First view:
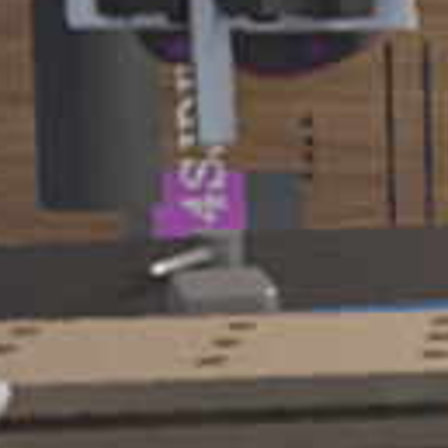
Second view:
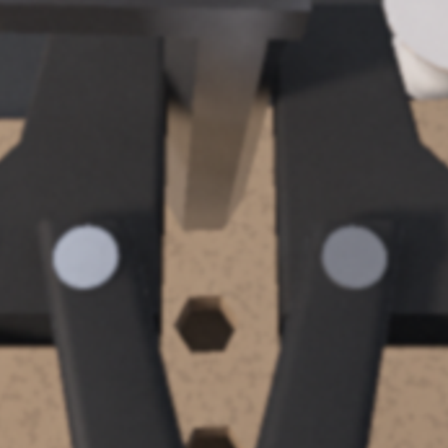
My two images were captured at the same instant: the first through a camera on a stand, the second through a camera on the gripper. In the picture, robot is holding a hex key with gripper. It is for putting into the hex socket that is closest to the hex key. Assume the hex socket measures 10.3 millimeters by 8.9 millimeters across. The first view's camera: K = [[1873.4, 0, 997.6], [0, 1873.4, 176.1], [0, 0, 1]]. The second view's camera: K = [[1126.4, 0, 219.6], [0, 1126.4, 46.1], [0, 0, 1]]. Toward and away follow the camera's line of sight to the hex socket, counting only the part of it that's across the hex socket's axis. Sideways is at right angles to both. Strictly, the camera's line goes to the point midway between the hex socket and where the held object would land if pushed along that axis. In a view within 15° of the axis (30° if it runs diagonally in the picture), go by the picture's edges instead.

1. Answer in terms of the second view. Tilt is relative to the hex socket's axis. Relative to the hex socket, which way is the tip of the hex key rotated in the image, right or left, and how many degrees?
Left, 3 degrees
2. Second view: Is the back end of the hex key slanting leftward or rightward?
It slants rightward.
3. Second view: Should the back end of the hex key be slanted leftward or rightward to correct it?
It should be slanted leftward.
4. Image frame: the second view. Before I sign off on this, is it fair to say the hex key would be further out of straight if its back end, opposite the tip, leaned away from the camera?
No
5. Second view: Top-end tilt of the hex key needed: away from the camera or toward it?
The top end needs tilting 7° away from the camera.
